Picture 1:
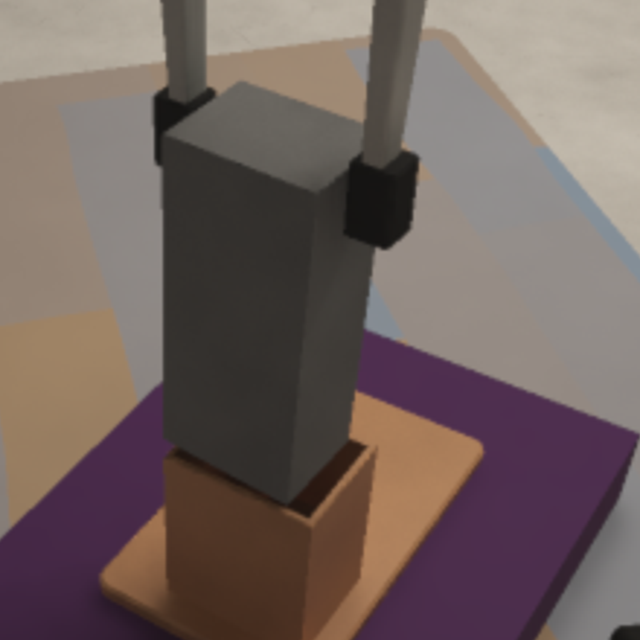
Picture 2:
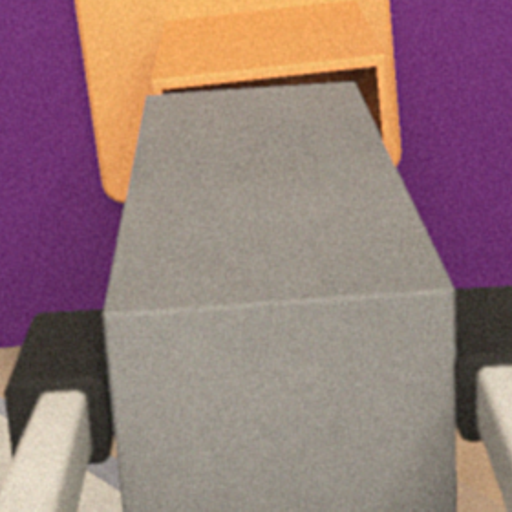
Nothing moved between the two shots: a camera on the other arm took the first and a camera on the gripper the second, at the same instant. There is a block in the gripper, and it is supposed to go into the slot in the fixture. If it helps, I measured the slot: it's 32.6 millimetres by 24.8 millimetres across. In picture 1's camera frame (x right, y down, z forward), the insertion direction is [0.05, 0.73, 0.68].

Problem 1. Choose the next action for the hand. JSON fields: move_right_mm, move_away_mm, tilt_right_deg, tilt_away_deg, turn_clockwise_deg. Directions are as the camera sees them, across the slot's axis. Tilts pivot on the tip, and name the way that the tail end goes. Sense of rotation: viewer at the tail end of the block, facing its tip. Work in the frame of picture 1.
{"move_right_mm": 3.2, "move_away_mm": -1.5, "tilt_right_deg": -1, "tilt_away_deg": 0, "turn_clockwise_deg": -3}
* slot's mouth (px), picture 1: [270, 450]
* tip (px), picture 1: [255, 440]
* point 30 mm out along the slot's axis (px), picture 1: [276, 340]
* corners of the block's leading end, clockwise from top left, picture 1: [163, 439], [227, 380], [348, 440], [287, 506]
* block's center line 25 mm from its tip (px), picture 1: [261, 349]
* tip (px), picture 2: [254, 162]
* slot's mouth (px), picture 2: [277, 155]
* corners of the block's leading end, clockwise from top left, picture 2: [146, 94], [354, 81], [359, 226], [158, 240]
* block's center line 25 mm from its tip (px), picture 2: [262, 222]
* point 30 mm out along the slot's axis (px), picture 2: [286, 229]
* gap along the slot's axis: 1 mm
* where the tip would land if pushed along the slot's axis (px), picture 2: [254, 159]
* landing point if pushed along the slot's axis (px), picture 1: [255, 444]
